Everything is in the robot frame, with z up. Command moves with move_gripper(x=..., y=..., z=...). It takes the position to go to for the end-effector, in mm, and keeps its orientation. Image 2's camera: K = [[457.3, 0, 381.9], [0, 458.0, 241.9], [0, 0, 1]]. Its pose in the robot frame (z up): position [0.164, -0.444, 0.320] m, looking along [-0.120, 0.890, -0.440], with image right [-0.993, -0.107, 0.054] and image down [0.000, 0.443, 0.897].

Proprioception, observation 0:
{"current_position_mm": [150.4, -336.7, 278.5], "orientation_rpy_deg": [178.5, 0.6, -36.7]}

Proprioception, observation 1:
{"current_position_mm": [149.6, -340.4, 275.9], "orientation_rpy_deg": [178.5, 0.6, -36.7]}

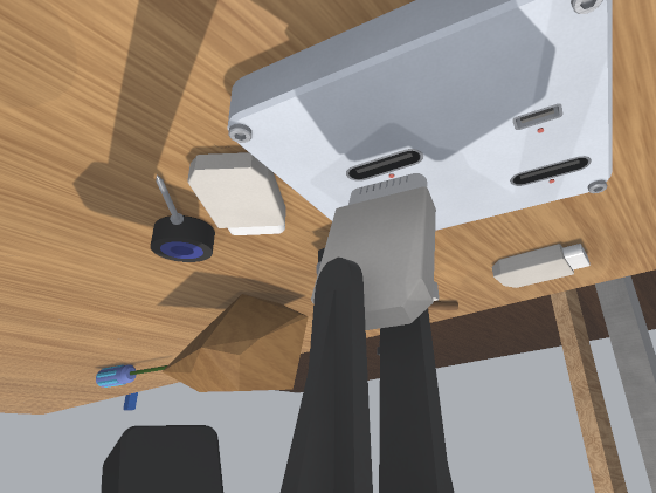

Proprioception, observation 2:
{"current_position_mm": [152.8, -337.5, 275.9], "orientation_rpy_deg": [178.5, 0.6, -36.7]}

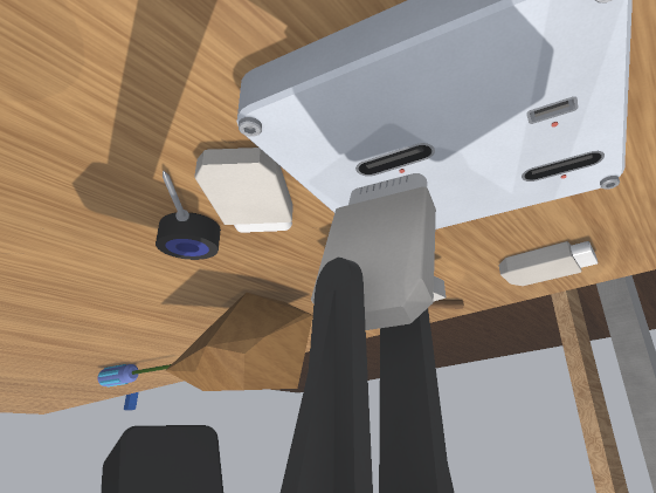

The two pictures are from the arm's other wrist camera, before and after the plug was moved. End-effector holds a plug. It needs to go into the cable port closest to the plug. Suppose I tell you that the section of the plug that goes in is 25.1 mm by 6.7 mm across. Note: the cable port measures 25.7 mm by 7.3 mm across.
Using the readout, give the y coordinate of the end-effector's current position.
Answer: -337.5 mm
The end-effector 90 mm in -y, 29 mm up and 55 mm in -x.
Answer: move_gripper(x=97.8, y=-427.5, z=304.9)
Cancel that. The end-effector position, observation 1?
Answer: [149.6, -340.4, 275.9]
